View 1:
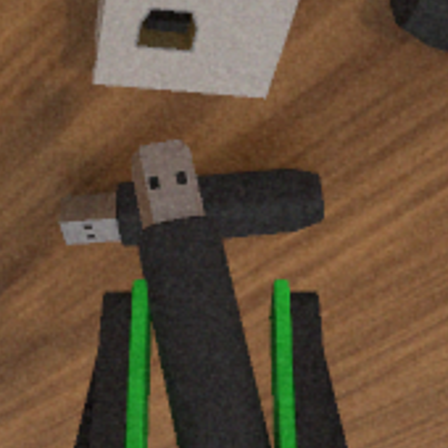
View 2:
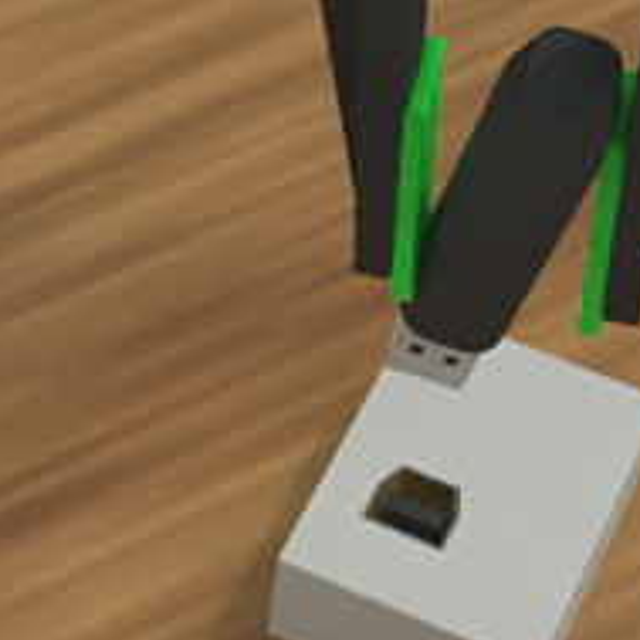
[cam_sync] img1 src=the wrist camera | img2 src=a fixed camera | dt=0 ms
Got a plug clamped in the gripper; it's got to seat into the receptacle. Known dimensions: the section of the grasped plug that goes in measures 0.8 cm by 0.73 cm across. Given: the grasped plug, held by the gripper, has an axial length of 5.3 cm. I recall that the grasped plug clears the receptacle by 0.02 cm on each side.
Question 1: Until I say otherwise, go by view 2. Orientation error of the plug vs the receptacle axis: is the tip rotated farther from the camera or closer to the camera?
Farther
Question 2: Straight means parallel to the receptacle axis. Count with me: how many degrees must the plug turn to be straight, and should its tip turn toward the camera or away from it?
13 degrees, toward the camera.
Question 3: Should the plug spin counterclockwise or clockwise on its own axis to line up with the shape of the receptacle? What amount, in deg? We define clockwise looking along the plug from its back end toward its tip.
Clockwise, 11 deg
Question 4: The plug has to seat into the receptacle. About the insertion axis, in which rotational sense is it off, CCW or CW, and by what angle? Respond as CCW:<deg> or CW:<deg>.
CCW:11
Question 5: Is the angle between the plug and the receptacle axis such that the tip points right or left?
Left
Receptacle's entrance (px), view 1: (167, 29)
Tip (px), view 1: (160, 154)
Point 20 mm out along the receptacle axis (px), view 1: (172, 127)
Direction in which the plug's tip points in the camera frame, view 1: [-0.21, -0.87, 0.44]
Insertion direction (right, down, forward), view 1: [-0.06, -0.77, 0.63]
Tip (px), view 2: (429, 348)
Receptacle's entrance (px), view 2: (416, 505)
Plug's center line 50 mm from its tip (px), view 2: (563, 96)
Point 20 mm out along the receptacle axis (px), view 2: (440, 385)
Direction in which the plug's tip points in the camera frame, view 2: [-0.11, 0.49, 0.86]
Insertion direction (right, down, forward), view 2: [-0.03, 0.69, 0.72]
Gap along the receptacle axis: 0.025 m
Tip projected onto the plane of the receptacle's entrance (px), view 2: (399, 499)
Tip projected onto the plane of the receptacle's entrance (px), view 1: (155, 28)
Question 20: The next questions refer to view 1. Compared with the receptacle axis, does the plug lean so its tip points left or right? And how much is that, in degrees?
Left, 9 deg
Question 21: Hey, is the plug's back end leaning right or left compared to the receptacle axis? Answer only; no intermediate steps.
Right
